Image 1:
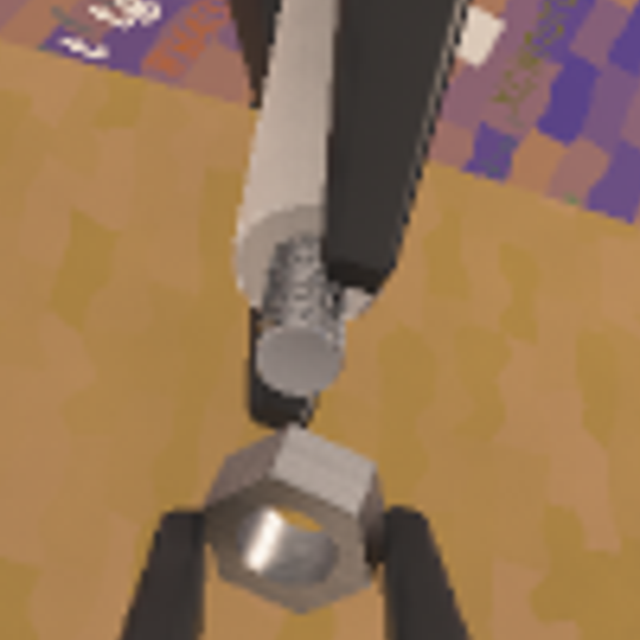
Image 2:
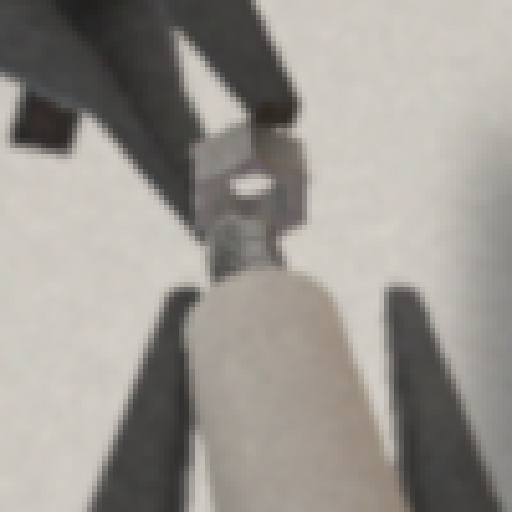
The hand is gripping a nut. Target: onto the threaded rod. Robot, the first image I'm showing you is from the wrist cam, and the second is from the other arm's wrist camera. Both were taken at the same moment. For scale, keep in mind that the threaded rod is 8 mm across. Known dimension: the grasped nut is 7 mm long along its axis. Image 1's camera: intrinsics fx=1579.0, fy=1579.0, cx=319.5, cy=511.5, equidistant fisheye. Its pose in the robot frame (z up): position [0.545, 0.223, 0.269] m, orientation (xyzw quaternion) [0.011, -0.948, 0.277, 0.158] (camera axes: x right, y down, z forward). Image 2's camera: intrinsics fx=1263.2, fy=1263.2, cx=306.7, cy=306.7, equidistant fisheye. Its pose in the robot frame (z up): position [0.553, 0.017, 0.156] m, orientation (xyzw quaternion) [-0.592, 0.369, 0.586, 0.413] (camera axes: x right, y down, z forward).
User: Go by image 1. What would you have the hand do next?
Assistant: Swing the nut's rear end 11° to the right, pivoting on its leading end. Shift the nut 2.0 mm to the left and 3.6 mm nearer to the camera. Then slide it straight on.
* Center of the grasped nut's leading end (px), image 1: [307, 493]
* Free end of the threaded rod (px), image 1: [298, 362]
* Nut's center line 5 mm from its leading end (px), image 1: [291, 533]
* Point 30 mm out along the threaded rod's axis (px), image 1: [269, 607]
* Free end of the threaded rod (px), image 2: [240, 245]
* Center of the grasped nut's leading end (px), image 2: [252, 204]
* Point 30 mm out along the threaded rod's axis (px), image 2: [209, 117]
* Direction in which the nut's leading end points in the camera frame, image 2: [0.11, 0.71, -0.70]
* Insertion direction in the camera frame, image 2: [0.18, 0.57, -0.80]
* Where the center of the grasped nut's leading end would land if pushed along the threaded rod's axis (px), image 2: [269, 265]
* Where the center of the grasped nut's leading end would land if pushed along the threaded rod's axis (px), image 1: [317, 397]
